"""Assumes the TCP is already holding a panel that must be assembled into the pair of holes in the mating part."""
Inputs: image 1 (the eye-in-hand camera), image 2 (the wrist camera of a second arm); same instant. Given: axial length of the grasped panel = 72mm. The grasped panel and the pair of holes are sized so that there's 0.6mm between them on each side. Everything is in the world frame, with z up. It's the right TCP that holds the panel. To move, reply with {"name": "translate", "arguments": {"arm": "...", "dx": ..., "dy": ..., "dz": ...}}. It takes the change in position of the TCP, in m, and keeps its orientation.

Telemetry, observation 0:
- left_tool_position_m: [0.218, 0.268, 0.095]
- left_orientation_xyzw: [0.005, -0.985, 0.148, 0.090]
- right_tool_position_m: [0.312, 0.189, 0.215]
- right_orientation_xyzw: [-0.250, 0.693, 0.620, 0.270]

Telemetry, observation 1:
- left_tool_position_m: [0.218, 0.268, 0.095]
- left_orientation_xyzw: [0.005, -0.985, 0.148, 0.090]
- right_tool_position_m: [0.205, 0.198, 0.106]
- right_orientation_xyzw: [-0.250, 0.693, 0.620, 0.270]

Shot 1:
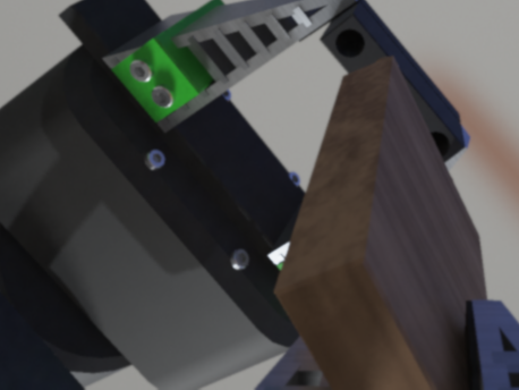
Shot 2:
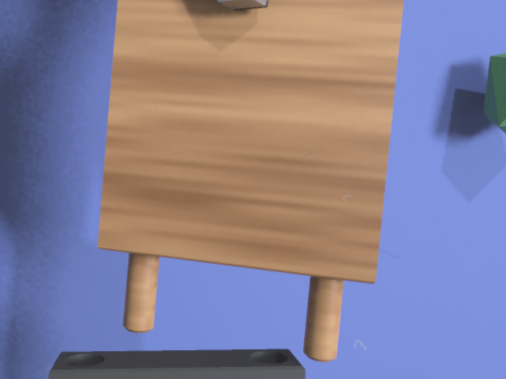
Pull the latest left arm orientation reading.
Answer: [0.005, -0.985, 0.148, 0.090]
